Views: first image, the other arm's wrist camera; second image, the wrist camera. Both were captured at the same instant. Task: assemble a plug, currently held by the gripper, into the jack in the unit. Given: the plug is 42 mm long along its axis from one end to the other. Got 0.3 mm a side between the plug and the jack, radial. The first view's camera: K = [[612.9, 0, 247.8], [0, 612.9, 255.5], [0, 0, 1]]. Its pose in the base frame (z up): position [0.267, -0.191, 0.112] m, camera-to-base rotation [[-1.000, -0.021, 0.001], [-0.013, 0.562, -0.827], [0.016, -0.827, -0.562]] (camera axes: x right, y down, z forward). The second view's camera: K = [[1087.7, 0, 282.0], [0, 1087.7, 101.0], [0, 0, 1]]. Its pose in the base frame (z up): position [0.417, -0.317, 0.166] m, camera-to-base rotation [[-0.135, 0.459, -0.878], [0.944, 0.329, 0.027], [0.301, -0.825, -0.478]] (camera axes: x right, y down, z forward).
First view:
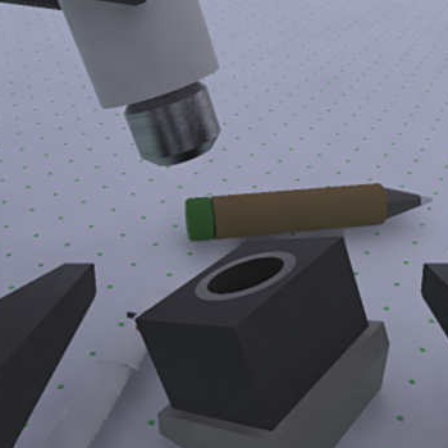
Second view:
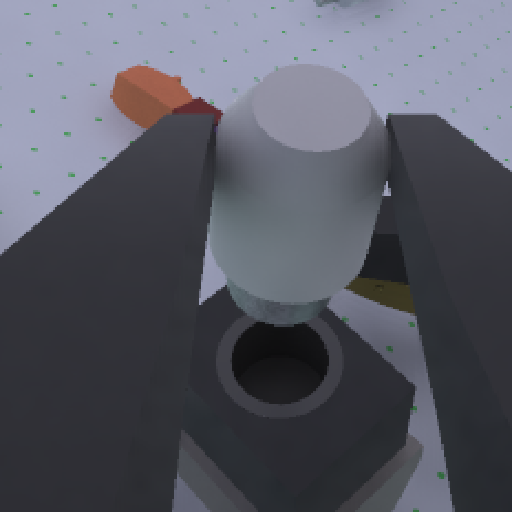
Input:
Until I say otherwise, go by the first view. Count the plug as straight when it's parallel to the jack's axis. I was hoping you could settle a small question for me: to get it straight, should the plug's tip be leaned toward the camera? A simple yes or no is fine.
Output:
Yes
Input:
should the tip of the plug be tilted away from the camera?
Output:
no
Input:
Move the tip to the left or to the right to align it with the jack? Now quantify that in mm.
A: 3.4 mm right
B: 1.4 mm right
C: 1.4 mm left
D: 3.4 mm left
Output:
A
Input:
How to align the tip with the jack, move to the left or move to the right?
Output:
right
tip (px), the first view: (184, 154)
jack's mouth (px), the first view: (245, 274)
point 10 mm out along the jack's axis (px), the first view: (230, 232)
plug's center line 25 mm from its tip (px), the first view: (139, 27)
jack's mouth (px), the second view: (279, 359)
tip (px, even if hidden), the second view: (278, 287)
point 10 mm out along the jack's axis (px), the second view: (279, 330)
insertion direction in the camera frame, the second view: [0.00, 0.68, 0.73]
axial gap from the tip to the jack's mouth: 28.3 mm
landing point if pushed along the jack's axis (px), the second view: (279, 376)
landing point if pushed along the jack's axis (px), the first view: (230, 280)
